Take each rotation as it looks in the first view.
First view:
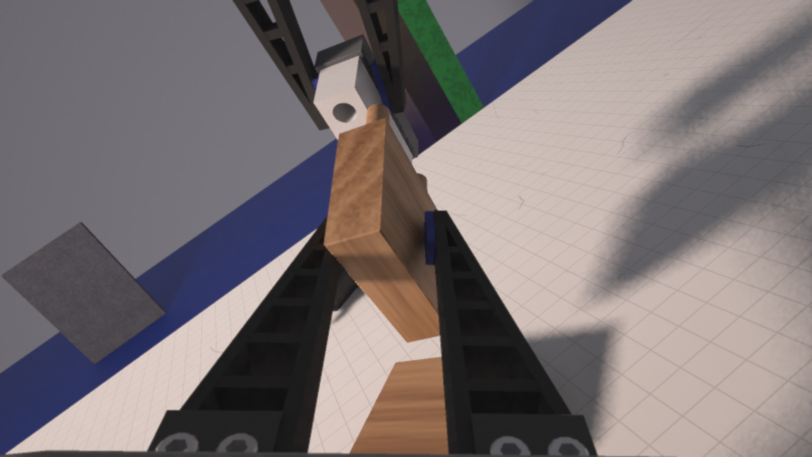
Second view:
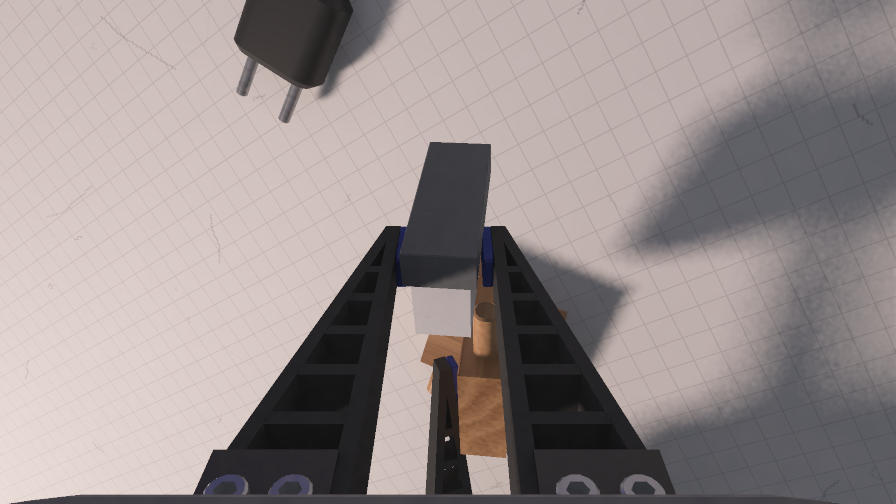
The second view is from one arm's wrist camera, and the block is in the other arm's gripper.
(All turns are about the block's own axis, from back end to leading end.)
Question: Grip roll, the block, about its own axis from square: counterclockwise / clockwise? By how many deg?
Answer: 24° counterclockwise
